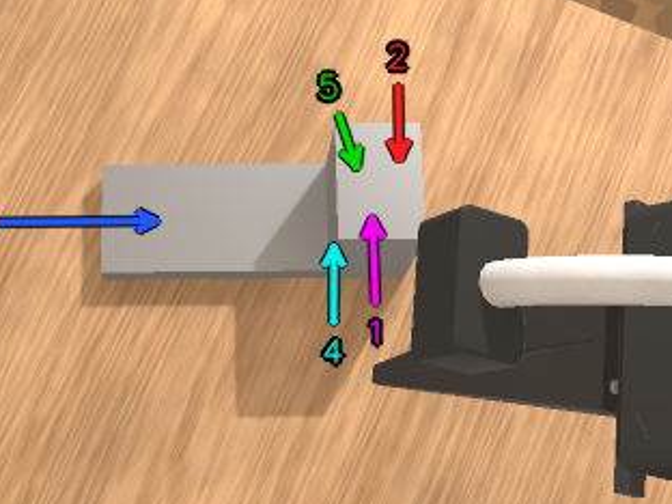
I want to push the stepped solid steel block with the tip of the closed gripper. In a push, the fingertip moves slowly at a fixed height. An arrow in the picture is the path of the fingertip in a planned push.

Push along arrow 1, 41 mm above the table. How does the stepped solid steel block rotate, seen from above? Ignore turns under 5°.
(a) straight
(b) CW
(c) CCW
c
